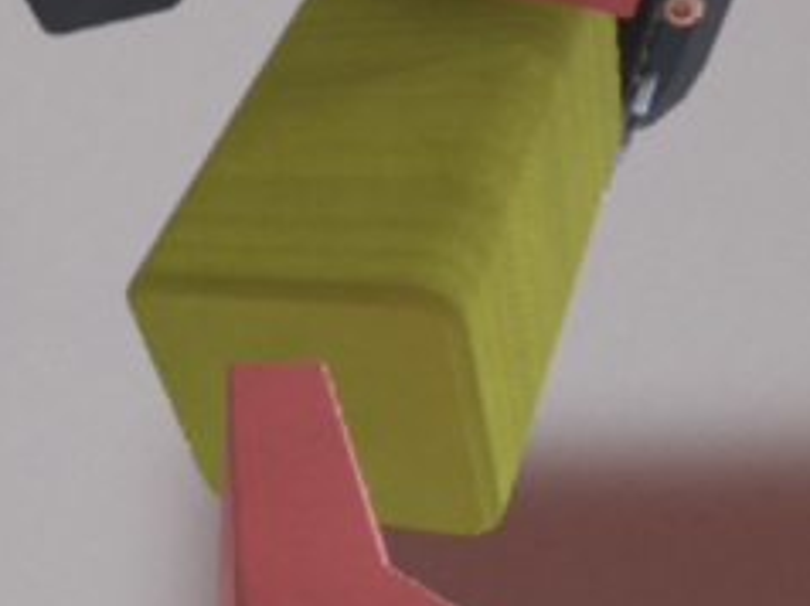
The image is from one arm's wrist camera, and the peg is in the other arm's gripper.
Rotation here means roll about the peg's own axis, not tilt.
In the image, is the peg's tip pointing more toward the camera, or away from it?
Toward

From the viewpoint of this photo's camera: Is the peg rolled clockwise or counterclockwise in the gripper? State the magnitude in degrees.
Counterclockwise, 18.9°

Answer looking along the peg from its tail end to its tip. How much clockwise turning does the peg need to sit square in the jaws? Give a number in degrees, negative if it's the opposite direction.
-18.9
